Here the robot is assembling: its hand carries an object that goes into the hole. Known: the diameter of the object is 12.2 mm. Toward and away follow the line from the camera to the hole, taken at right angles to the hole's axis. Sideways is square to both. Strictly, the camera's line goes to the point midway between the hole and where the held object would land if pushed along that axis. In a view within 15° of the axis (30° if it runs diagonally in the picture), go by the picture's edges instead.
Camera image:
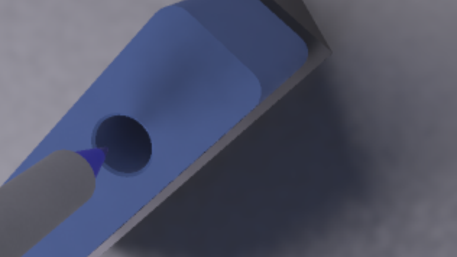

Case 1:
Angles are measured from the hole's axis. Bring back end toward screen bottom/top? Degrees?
Toward screen top, 2°

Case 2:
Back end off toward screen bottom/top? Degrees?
Toward screen bottom, 2°

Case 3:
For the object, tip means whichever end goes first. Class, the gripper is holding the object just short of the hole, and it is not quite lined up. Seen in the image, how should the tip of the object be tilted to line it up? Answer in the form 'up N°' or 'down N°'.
down 2°

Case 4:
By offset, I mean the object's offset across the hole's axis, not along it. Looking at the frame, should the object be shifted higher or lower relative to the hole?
Lower

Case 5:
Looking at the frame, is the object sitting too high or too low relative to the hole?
Too high

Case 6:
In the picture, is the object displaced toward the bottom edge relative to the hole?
No
